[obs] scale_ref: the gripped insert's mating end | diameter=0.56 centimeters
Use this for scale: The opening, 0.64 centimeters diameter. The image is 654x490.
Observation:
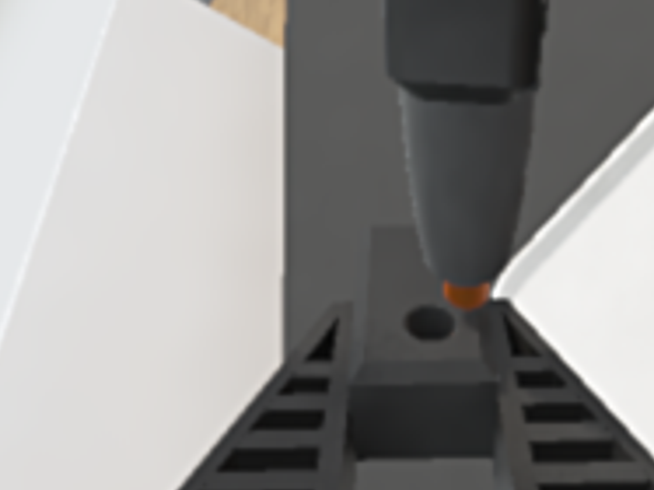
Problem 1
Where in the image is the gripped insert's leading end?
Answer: [466, 292]

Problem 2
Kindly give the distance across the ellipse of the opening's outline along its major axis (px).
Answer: 51 px

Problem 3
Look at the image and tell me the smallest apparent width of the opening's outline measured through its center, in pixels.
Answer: 35 px

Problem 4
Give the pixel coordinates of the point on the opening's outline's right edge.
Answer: [456, 322]

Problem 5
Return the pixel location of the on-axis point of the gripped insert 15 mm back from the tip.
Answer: [467, 209]

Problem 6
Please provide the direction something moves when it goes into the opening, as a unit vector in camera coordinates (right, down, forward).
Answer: [0.01, 0.83, 0.56]

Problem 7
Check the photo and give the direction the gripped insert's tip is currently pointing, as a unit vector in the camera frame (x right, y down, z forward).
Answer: [0.03, 0.71, 0.71]

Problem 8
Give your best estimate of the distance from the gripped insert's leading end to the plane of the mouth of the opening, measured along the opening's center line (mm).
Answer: 3.3 mm

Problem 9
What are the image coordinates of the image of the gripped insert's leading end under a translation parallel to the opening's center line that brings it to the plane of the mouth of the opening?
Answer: [466, 311]

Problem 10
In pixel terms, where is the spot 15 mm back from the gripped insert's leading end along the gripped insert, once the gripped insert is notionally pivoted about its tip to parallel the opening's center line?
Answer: [468, 193]

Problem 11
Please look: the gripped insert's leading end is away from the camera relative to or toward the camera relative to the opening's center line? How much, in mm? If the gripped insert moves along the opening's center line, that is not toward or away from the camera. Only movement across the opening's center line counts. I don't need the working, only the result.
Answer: Away, 2.0 mm

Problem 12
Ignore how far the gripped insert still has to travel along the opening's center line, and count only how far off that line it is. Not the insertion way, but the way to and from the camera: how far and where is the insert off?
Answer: 2.0 mm too far from the camera

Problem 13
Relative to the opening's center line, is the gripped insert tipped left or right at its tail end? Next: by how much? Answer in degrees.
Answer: Left, 1°

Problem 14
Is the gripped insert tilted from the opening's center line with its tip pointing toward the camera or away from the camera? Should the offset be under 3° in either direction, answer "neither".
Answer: Away

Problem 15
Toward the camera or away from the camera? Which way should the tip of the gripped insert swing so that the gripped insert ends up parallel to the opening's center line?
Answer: Toward
